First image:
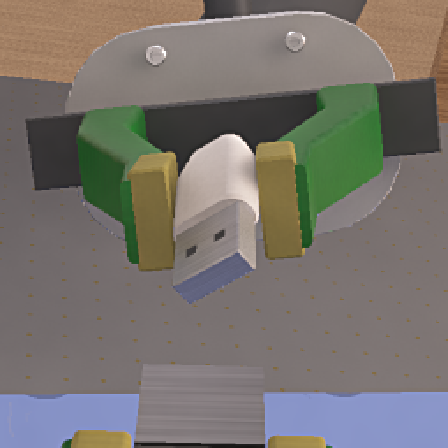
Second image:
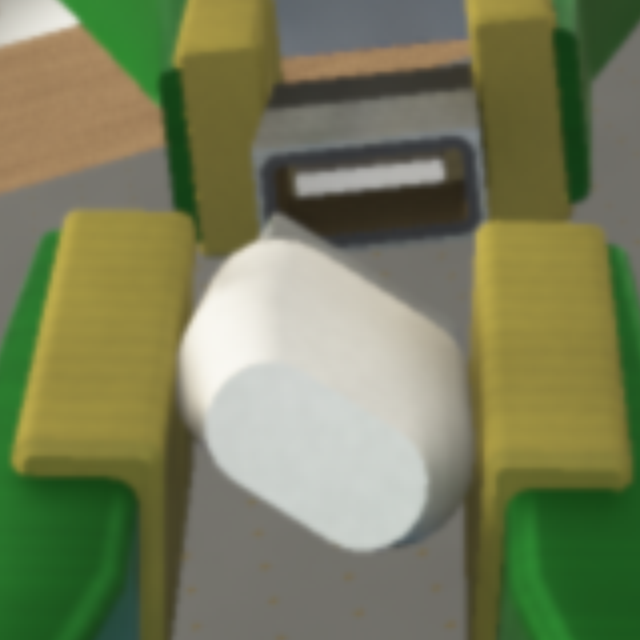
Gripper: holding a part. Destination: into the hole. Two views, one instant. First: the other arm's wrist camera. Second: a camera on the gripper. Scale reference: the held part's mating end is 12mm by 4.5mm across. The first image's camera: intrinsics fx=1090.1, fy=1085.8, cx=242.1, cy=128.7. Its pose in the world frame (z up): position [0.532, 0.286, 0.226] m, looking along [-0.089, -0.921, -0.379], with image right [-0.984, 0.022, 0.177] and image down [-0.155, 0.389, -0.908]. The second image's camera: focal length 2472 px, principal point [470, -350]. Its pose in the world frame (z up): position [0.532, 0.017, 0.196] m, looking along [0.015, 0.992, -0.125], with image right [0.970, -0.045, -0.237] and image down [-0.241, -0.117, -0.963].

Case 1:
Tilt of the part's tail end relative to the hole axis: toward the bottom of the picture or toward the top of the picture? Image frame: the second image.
Up
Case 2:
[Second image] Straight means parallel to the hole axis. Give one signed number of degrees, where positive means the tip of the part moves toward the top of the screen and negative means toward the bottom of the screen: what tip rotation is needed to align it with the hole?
3.9
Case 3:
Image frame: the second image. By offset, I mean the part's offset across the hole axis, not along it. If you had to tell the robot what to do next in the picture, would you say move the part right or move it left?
I'd say move it right.
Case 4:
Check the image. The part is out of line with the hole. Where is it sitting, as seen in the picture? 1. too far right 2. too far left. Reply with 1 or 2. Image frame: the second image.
2
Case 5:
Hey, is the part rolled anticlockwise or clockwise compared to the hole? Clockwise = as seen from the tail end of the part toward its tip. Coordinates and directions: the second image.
Clockwise
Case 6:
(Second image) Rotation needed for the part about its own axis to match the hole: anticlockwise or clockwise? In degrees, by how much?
Anticlockwise, 37.6°
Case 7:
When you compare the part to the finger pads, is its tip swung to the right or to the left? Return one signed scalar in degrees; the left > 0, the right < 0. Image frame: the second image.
-1.7
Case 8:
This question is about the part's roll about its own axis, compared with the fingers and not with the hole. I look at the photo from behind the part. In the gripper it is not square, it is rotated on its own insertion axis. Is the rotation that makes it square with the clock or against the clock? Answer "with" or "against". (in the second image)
against
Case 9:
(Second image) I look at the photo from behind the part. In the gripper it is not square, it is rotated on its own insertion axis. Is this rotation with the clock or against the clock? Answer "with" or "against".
with
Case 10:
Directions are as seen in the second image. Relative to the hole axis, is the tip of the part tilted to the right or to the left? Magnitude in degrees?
Right, 0.6°
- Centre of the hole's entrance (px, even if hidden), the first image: [202, 387]
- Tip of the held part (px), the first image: [213, 278]
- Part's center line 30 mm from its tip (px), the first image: [217, 160]
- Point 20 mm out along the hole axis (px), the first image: [206, 289]
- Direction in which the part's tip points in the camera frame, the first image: [0.00, 0.55, -0.84]
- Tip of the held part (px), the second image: [346, 302]
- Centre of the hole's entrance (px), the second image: [371, 194]
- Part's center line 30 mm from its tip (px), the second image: [318, 444]
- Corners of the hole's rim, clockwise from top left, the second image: [273, 167], [461, 147], [468, 220], [280, 240]
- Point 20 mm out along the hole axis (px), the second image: [363, 275]
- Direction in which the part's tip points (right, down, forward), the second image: [-0.01, 0.06, 1.00]
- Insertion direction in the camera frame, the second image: [-0.02, -0.01, 1.00]
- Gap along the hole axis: 23.4 mm
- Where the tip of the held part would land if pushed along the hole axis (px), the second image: [358, 203]
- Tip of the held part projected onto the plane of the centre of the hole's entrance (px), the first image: [209, 391]
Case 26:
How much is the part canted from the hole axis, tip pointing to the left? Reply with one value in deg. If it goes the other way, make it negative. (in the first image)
0.1
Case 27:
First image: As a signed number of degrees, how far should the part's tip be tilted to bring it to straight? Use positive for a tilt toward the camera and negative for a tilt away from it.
+4.0°
